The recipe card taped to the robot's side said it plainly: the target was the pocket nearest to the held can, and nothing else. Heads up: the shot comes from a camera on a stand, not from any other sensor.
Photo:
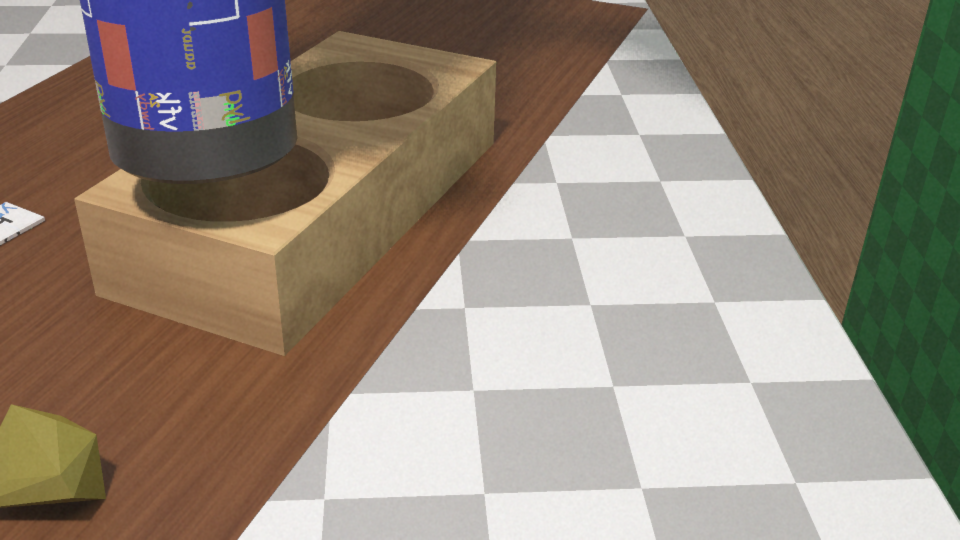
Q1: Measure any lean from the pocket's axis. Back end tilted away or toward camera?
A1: away

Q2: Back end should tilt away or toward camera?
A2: toward

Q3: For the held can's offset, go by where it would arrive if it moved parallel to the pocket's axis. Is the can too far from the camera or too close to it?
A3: Too close to the camera, by 15 mm.

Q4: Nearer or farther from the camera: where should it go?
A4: farther

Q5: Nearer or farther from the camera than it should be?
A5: nearer

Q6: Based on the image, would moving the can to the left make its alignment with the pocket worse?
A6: Yes

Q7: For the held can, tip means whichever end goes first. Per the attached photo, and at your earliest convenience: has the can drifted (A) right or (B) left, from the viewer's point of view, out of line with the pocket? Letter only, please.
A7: B
